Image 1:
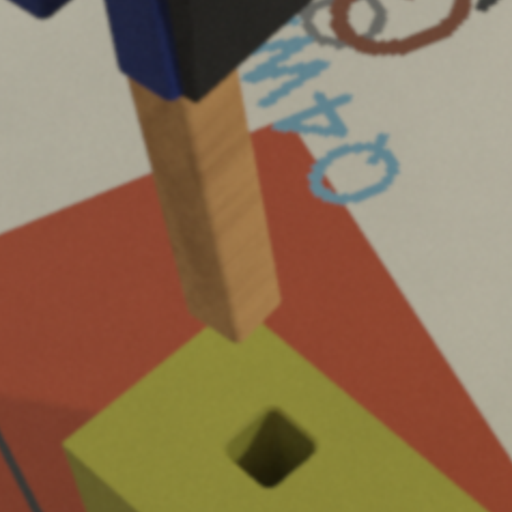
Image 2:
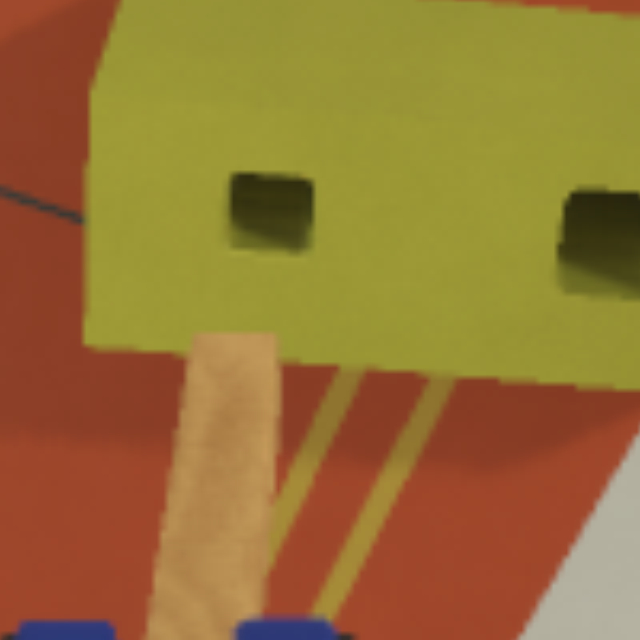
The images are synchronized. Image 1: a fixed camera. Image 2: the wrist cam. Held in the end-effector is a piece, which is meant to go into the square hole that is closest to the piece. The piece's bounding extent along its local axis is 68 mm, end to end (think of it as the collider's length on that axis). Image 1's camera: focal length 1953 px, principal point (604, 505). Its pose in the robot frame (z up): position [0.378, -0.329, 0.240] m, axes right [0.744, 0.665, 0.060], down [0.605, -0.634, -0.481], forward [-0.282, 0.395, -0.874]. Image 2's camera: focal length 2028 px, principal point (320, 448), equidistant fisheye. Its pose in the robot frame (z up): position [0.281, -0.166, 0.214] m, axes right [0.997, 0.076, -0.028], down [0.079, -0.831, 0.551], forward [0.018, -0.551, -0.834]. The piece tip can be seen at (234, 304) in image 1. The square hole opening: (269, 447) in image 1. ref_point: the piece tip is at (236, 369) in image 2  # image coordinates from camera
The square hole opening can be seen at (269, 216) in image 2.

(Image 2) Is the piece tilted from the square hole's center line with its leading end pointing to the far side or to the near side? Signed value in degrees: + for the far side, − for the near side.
-1
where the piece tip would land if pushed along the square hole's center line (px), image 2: (255, 218)

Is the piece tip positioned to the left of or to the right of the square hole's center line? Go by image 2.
left
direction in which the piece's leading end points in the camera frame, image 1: [-0.04, 0.46, 0.88]

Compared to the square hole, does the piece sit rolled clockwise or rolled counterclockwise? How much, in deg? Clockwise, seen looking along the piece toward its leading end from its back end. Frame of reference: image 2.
6 degrees counterclockwise
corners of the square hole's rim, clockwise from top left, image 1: (218, 448), (270, 404), (320, 446), (268, 491)
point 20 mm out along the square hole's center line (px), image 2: (258, 316)
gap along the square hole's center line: 29.1 mm
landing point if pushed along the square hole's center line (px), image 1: (259, 442)
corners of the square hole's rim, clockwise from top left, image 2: (228, 174), (315, 180), (309, 257), (223, 251)
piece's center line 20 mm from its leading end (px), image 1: (209, 192)
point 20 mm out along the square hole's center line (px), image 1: (253, 356)
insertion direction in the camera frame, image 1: [-0.06, 0.48, 0.87]
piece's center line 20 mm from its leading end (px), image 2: (220, 507)
